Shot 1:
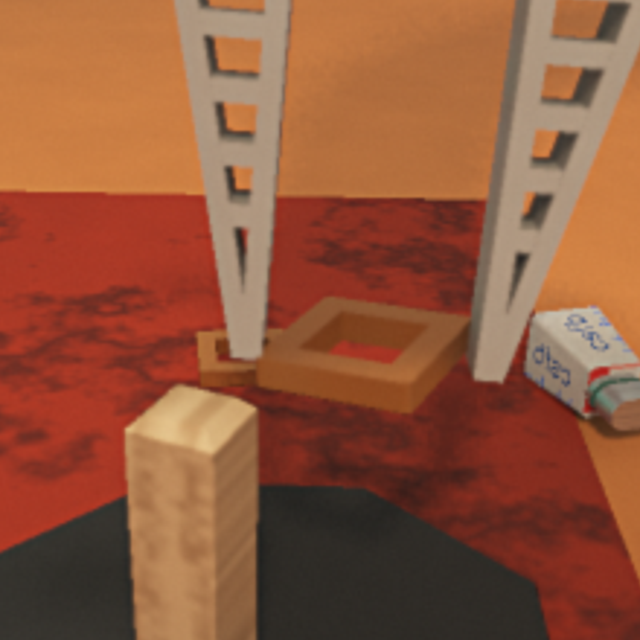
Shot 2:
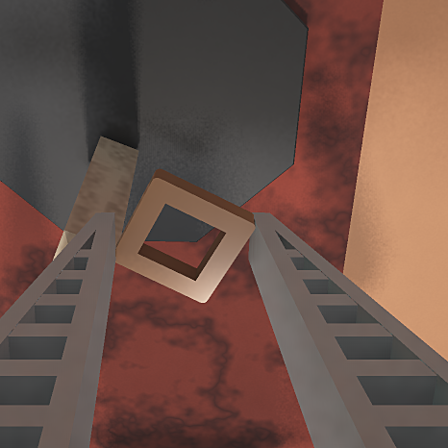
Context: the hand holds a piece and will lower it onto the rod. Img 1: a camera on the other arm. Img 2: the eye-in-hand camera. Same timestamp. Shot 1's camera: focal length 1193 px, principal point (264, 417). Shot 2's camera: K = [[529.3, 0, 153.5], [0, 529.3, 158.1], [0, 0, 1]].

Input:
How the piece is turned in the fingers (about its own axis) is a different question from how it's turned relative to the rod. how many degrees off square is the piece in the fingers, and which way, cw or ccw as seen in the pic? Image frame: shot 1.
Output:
25° cw
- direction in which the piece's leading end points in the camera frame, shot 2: [0.13, -0.40, 0.91]
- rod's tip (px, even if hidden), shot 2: (80, 266)
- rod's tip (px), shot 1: (191, 405)
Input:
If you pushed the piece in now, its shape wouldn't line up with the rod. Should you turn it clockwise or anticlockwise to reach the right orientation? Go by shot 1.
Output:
Turn it anticlockwise.
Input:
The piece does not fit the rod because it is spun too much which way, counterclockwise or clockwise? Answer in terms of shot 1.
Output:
clockwise
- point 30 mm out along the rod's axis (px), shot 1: (185, 177)
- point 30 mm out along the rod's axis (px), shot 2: (47, 376)
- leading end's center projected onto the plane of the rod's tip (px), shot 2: (182, 229)
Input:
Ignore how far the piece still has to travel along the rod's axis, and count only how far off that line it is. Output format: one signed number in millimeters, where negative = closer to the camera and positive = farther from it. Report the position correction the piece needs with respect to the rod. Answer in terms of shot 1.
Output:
-9.6
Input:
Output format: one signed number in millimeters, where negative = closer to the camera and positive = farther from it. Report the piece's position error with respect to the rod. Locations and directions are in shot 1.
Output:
9.6
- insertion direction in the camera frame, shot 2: [0.06, -0.43, 0.90]
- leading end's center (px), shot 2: (182, 231)
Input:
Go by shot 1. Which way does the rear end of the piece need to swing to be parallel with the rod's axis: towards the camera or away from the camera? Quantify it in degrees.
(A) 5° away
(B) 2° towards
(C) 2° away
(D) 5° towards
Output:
B
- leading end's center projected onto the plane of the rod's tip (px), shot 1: (365, 373)
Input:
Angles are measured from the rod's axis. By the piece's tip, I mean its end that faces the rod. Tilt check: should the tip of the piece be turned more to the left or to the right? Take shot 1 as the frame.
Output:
left
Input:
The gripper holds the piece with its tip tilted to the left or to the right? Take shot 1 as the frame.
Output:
The tip is tilted to the right.
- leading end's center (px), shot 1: (365, 366)
